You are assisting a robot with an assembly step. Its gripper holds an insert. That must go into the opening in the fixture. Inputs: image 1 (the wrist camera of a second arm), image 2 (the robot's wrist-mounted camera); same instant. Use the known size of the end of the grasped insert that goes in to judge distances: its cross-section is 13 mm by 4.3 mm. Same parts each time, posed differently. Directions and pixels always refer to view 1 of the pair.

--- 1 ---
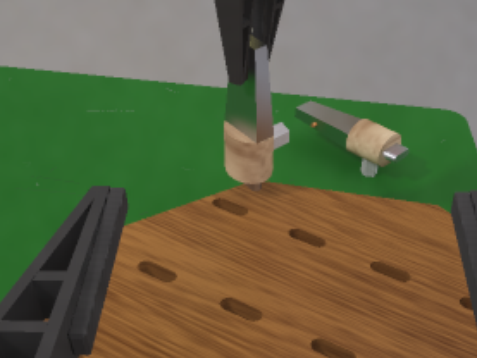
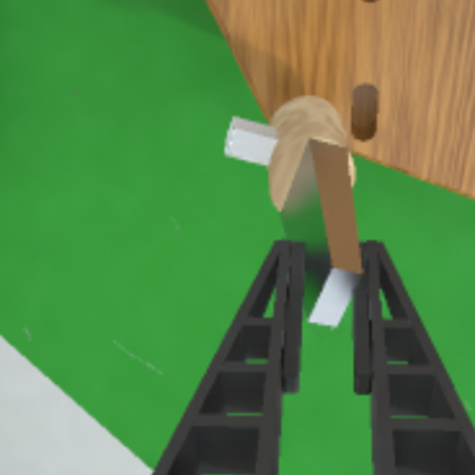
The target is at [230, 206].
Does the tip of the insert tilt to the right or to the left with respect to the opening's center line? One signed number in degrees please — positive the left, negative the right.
-3
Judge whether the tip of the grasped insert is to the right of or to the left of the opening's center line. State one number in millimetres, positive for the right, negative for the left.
+6
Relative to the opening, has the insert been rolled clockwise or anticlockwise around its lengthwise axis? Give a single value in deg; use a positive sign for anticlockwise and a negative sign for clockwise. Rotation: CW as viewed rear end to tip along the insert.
-20
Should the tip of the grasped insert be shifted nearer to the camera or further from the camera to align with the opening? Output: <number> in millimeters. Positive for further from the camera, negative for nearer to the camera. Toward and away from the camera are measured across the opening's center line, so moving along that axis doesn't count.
-13
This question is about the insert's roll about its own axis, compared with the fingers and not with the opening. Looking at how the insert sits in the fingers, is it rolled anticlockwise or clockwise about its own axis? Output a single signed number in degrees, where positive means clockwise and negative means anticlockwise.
+20
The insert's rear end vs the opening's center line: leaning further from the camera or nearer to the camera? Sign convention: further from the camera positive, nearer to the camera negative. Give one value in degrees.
-7
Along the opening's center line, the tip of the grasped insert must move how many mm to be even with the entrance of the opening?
3 mm

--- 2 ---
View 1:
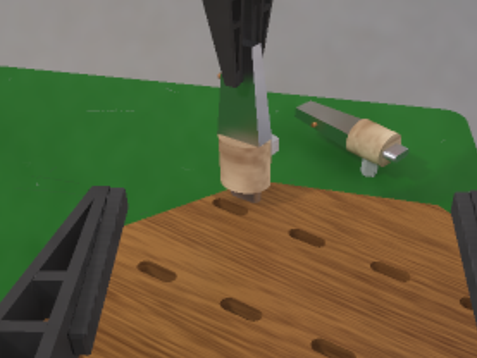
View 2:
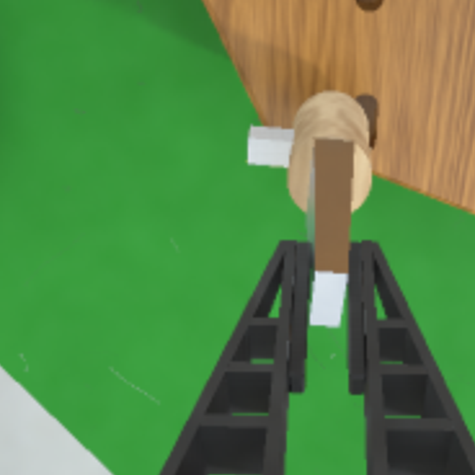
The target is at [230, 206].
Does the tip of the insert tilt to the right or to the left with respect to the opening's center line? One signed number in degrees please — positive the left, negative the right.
-5
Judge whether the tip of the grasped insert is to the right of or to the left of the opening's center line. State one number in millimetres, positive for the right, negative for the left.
+6
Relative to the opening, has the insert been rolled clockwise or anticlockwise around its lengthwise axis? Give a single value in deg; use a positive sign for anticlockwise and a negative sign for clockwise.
-5
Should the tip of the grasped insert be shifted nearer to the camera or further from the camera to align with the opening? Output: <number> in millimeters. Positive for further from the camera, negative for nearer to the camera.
-6
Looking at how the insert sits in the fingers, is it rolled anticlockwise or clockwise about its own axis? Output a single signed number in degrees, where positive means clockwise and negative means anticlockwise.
+5
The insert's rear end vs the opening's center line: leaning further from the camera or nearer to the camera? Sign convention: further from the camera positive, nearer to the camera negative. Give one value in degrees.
+2
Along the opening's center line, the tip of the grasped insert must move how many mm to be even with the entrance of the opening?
1 mm

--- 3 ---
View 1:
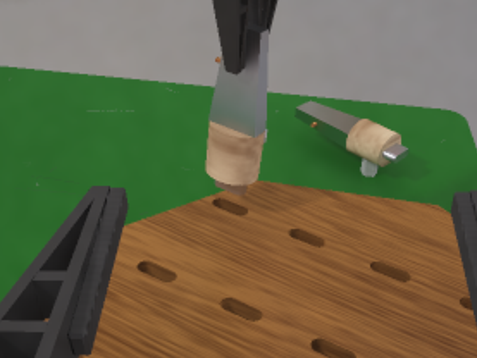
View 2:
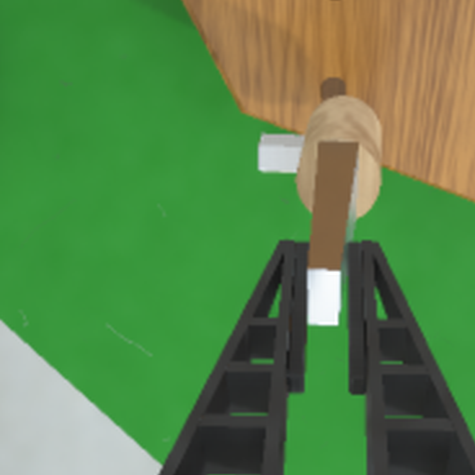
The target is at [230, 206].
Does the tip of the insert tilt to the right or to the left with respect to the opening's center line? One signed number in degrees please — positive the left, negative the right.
+2
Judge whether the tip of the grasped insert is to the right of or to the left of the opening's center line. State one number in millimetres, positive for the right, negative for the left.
0
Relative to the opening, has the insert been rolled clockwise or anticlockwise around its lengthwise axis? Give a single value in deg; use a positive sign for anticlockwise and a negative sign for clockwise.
0
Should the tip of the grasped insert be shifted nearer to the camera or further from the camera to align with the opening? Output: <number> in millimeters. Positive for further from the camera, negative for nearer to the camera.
+3
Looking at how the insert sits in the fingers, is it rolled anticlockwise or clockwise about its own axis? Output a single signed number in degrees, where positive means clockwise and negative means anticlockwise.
0
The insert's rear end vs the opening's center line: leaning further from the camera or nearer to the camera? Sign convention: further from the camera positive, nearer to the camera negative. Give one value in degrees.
+2
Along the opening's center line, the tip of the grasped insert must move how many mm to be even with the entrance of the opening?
10 mm
